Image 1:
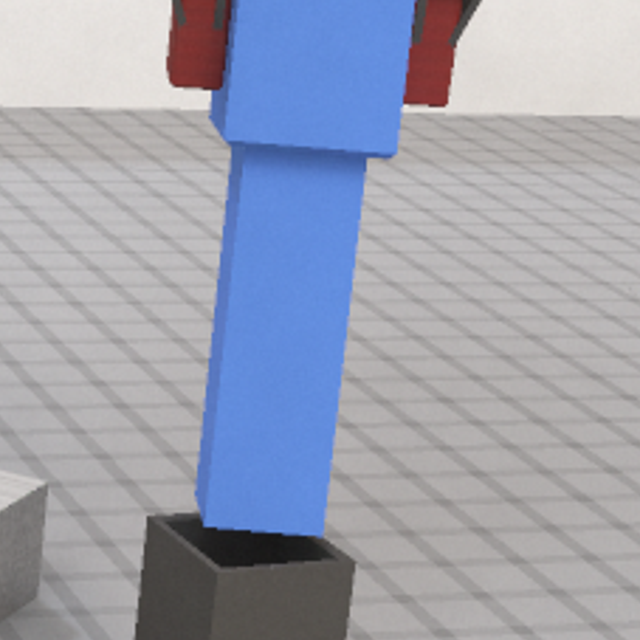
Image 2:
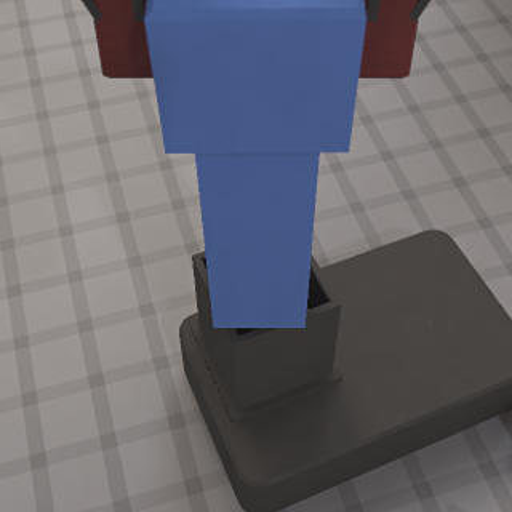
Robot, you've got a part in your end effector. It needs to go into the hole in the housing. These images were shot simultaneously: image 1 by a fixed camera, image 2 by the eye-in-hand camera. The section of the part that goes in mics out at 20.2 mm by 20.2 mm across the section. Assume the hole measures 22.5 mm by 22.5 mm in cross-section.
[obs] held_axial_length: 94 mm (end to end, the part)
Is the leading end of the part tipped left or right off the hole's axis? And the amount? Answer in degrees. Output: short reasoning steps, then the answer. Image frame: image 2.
Leading end at [259, 287]
50 mm back along its center line: [257, 148]
If it were straight, that would be at [258, 131]
The difference has a component of 1.2 px left
At about 5.54 px/mm, that's 1.2 / 5.54 = 0.2 mm
Its top leans asin(0.2 / 50) = 0° that way
Final answer: 0 deg

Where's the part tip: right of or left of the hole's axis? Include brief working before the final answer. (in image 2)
Leading end at [259, 287], hole at [264, 279]
Gap along the axis ≈ 2.7 mm
Pushed straight in, it lands at [259, 294]
Its miss has a component of 5.7 px left
Scale that way ≈ 4.32 px/mm
Offset = 5.7 / 4.32 = 1.3 mm
Final answer: left

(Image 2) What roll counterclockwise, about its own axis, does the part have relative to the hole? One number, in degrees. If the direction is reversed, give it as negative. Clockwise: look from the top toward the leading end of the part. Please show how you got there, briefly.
Across its leading end, its midline runs from [214, 288] to [303, 287]
Matched to the hole, that would run from [217, 303] to [299, 272]
So it's rolled about 23° clockwise
Final answer: -23

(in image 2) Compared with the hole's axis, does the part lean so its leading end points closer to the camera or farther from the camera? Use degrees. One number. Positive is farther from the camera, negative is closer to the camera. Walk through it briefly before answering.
If it were straight, the part would be seen about 34° from end-on
It's seen about 30° from end-on
Its top leans 34 - 30 = 4° closer to the camera, so its leading end points farther from the camera
Final answer: 4

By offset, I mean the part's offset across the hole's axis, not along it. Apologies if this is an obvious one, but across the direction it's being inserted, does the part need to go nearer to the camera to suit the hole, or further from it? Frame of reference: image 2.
further

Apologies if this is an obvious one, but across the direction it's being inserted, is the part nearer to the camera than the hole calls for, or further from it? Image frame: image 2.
nearer
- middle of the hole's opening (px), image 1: [250, 538]
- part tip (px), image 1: [257, 515]
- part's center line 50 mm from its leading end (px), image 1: [289, 231]
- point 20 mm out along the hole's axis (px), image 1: [263, 428]
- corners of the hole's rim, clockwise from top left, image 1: [162, 519], [275, 510], [340, 557], [222, 567]
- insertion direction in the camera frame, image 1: [-0.07, 0.95, 0.29]
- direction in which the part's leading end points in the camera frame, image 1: [-0.08, 0.97, 0.21]
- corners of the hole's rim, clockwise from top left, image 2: [202, 258], [288, 229], [329, 300], [238, 334]
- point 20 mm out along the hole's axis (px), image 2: [265, 225]
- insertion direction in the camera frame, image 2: [0.00, 0.65, 0.76]
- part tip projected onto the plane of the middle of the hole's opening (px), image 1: [255, 530]

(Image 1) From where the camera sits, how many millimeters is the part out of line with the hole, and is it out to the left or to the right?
0.8 mm, to the right

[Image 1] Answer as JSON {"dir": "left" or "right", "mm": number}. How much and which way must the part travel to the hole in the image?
{"dir": "left", "mm": 0.8}

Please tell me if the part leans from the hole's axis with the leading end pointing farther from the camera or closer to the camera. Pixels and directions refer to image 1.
closer
